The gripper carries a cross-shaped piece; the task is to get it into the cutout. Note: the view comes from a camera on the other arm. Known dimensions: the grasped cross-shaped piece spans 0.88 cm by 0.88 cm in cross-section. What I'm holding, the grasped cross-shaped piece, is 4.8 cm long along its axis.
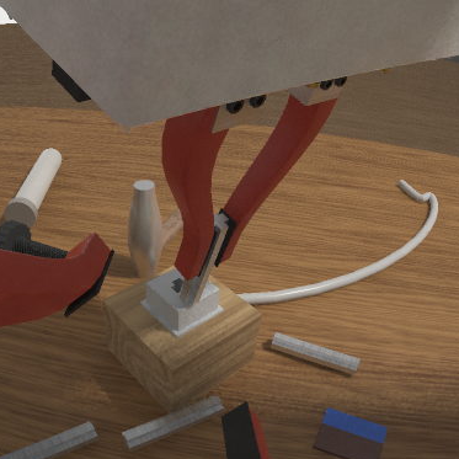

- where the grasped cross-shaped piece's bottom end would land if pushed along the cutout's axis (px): (189, 300)
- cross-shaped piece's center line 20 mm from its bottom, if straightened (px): (191, 260)
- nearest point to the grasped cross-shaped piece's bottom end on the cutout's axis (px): (182, 281)
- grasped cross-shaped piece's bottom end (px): (189, 296)
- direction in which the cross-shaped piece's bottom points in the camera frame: [-0.18, 0.67, 0.72]

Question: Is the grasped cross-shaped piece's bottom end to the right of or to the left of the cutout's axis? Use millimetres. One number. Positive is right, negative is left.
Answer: 3

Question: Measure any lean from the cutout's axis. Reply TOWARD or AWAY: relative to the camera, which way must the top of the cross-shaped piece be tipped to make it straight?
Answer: AWAY

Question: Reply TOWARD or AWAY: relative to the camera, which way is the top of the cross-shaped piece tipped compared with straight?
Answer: TOWARD

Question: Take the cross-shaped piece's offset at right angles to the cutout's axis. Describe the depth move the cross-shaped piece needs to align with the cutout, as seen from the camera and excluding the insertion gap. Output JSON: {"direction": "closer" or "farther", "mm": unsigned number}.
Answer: {"direction": "farther", "mm": 10}

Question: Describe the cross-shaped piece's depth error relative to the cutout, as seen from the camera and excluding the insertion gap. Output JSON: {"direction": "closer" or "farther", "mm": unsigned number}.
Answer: {"direction": "closer", "mm": 10}
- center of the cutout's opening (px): (182, 285)

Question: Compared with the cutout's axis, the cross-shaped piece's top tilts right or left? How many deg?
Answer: 10 degrees right

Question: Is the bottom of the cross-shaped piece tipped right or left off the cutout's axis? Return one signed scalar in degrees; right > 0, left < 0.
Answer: -10

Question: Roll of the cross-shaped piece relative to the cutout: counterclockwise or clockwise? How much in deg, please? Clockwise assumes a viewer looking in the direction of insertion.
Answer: 0 degrees
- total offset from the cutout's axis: 10 mm
